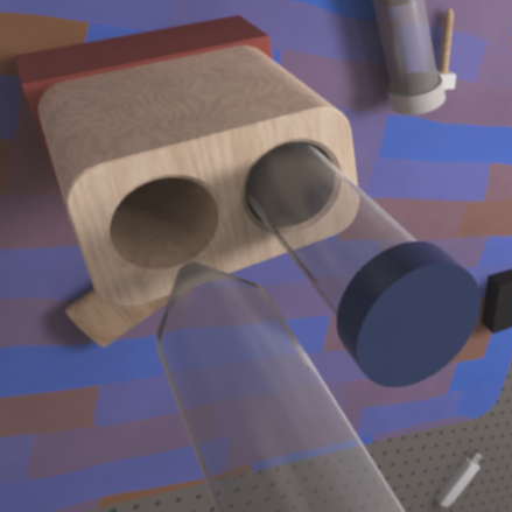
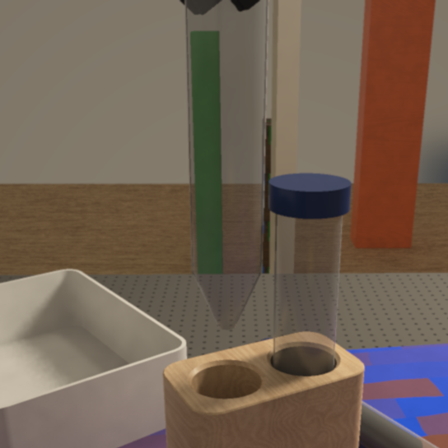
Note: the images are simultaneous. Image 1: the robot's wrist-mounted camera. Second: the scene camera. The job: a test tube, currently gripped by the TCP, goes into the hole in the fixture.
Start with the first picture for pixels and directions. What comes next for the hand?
Tilt the test tube's tail end 2° toward the camera, pivoting on its tip. Move the test tube 1.2 mm toward the camera. Then push it straight in.
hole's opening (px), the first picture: (167, 226)
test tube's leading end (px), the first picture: (190, 273)
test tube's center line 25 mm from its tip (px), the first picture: (219, 331)
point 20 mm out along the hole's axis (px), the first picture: (186, 261)
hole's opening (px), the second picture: (226, 378)
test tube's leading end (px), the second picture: (226, 325)
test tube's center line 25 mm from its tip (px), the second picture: (226, 266)
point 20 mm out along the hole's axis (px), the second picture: (225, 333)
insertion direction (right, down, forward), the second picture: [-0.01, 0.92, 0.38]
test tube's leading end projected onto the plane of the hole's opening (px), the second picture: (227, 379)
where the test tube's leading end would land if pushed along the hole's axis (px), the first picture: (168, 230)
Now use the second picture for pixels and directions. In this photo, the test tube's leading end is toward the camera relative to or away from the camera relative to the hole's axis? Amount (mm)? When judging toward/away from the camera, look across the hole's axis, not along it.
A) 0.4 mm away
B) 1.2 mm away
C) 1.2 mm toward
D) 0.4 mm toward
C
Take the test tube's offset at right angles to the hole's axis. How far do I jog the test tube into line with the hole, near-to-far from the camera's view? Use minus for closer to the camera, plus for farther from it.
+1.2 mm
